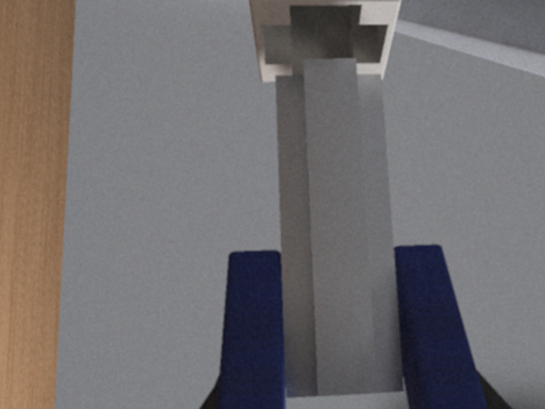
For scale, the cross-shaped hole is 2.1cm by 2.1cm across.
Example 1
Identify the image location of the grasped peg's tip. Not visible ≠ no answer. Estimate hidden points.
[327, 87]
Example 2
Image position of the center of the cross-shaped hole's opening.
[323, 45]
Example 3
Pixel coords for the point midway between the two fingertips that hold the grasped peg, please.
[336, 268]
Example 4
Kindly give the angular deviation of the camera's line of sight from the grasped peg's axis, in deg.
61°
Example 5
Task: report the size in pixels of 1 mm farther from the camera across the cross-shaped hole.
3.5
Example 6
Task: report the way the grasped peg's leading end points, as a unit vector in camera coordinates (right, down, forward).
[-0.05, -0.98, 0.19]
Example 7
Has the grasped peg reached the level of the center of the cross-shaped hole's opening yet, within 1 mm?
No
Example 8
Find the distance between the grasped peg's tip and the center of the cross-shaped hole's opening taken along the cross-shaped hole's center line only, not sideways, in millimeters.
5 mm
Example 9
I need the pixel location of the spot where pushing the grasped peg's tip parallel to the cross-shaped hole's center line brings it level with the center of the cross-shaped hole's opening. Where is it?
[326, 64]
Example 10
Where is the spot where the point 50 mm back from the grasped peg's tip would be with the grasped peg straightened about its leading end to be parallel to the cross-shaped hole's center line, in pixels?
[342, 365]
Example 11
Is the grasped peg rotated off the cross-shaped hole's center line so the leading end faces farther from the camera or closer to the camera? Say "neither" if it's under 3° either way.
neither
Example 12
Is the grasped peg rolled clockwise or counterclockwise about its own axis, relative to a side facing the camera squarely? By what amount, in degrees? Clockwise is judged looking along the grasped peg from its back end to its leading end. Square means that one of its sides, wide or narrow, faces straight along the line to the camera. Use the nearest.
Clockwise, 4°
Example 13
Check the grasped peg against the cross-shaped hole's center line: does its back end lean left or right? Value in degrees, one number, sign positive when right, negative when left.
0
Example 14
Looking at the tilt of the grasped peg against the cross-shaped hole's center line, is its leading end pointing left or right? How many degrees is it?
0°
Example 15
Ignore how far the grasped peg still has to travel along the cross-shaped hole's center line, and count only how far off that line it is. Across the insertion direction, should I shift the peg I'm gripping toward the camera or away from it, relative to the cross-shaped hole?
I should shift it toward the camera.
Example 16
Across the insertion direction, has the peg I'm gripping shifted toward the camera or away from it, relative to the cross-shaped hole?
It has shifted away from the camera.
